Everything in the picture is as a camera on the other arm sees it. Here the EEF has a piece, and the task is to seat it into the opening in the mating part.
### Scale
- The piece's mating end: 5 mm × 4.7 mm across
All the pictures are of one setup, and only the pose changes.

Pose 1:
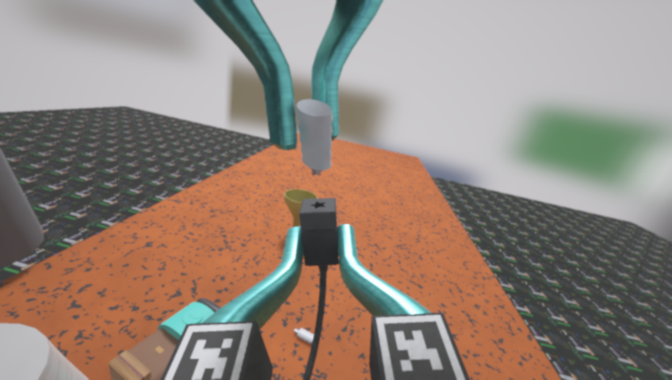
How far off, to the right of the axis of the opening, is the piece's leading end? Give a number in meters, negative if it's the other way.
0.0004
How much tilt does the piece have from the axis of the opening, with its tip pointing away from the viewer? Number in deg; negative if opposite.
34
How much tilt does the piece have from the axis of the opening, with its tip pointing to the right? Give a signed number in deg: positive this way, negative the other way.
-1
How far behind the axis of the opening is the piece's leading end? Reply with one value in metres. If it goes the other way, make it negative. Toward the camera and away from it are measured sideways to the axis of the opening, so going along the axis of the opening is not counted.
0.0038
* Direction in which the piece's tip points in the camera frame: [-0.02, 0.55, 0.84]

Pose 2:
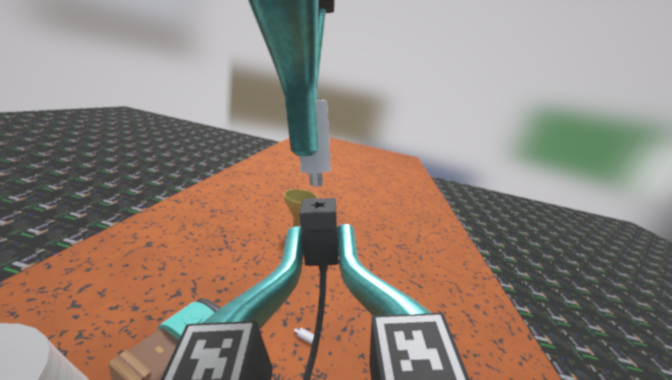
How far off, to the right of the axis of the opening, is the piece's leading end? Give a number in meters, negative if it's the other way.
0.0000
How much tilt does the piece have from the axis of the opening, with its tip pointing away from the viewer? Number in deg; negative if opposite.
0
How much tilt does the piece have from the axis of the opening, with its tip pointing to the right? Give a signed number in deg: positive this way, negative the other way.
0
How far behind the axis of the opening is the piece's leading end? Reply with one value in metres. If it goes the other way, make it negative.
0.0000
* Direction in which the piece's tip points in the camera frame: [0.05, 0.92, 0.39]

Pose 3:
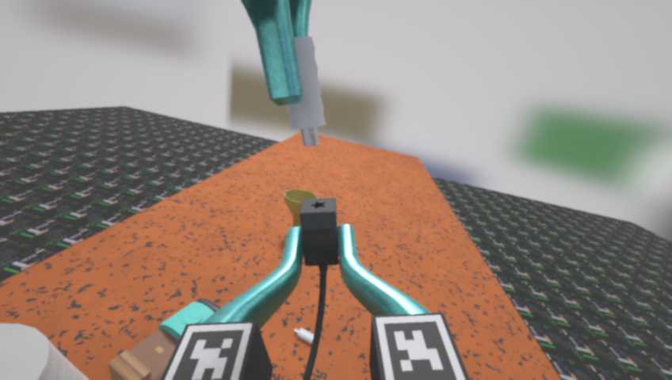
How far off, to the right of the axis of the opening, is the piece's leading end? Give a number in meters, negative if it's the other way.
-0.0008
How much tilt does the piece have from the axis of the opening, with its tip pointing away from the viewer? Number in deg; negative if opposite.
-2
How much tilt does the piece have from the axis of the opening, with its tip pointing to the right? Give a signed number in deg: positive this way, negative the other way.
5
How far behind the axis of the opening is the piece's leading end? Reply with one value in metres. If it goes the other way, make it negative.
-0.0079
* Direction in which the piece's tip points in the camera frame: [0.14, 0.92, 0.36]
